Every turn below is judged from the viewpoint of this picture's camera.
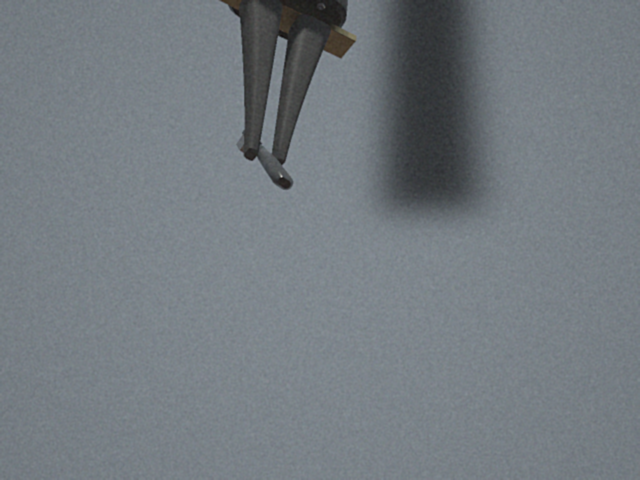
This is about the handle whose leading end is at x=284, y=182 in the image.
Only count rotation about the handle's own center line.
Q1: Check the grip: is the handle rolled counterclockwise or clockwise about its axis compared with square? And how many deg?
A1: clockwise, 13.6°
